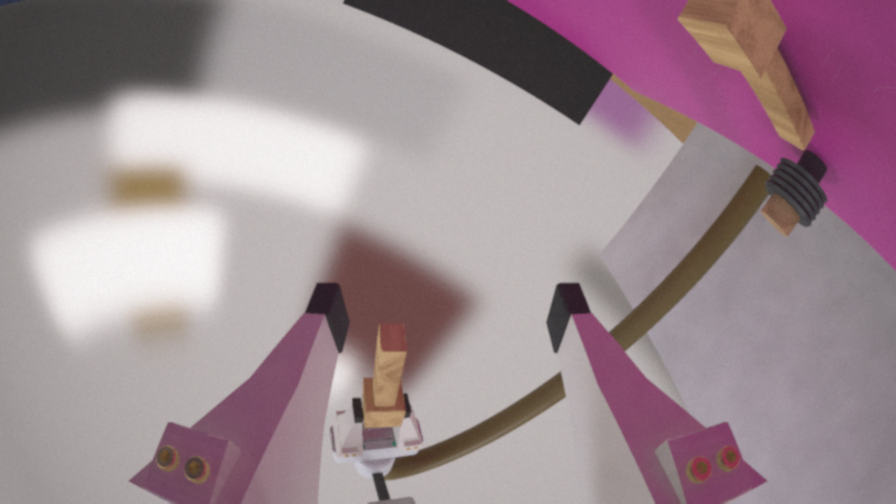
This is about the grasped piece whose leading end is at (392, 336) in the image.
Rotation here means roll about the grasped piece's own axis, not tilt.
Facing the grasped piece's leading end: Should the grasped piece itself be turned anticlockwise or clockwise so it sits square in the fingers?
anticlockwise
